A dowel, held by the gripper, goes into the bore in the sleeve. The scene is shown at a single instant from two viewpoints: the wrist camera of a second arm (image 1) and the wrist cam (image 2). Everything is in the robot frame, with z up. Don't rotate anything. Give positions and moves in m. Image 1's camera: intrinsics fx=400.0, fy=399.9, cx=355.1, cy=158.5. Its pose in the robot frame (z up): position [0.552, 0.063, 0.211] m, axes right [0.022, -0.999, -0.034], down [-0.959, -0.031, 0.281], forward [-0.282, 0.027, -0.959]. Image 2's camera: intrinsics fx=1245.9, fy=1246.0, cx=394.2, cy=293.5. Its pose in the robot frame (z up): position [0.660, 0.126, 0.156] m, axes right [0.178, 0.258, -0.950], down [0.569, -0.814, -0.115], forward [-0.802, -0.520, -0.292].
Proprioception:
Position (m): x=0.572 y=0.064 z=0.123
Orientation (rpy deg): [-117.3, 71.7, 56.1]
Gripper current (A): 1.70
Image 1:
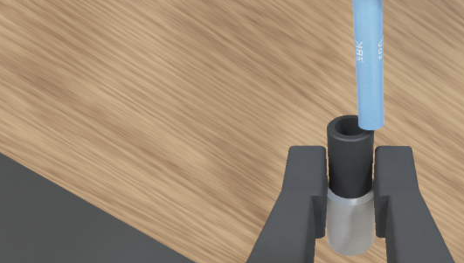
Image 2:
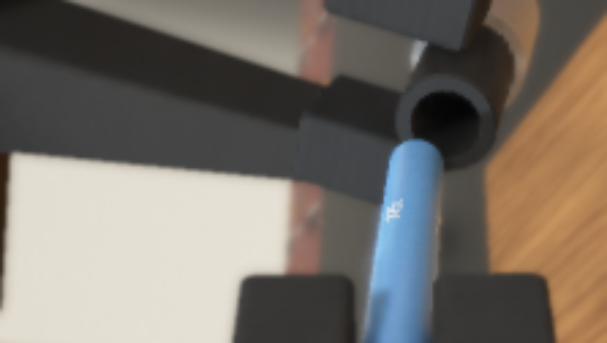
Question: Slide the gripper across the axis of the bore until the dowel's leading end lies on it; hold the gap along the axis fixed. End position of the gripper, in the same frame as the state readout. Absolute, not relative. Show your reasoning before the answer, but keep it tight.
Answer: Now at x=0.572 y=0.064 z=0.123
Move by x=0.001 y=0.005 z=-0.002
x: 0.572 + 0.001 = 0.573
y: 0.064 + 0.005 = 0.069
z: 0.123 - 0.002 = 0.121
=> x=0.573 y=0.069 z=0.121
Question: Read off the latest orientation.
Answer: [-117.3, 71.7, 56.1]
